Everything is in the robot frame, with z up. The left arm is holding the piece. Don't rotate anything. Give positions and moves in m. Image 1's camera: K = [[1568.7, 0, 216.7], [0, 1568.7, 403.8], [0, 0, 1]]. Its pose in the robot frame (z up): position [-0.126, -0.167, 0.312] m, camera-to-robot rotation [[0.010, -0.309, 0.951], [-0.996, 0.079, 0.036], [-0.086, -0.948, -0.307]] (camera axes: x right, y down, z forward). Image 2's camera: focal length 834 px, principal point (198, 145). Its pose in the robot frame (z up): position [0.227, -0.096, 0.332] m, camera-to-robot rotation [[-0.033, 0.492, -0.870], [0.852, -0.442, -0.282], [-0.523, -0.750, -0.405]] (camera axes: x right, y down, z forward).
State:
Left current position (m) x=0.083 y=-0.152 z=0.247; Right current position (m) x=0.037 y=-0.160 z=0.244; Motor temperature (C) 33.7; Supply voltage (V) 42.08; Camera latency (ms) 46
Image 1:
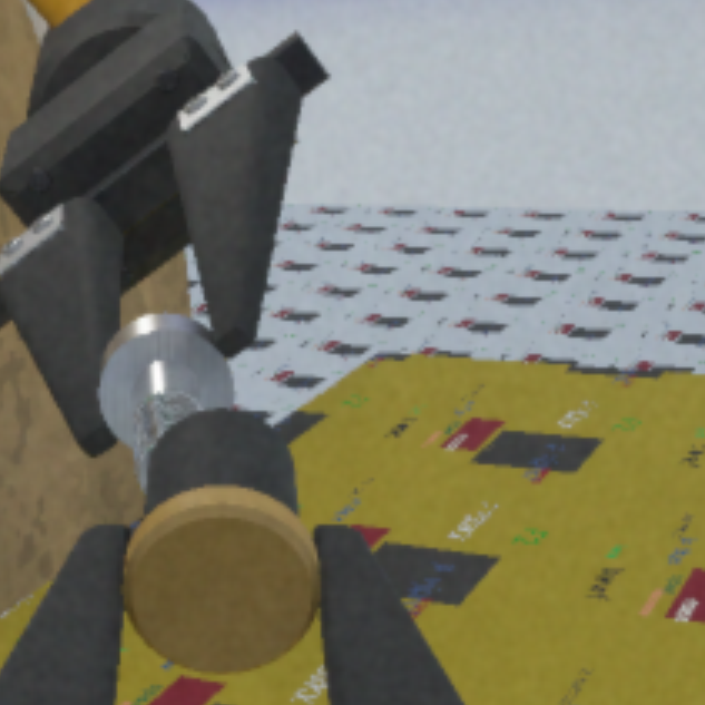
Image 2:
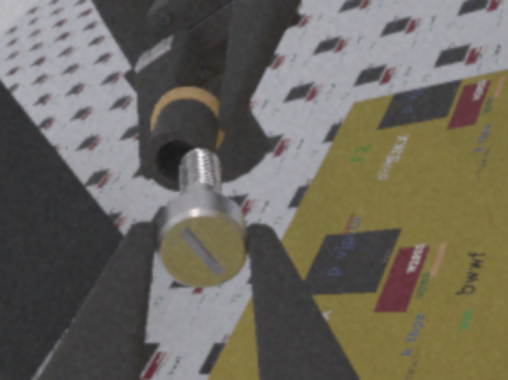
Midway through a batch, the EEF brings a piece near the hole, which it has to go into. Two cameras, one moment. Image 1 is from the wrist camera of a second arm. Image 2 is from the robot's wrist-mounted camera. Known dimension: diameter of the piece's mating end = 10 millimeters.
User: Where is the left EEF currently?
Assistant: x=0.083 y=-0.152 z=0.247
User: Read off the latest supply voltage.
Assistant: 42.08 V
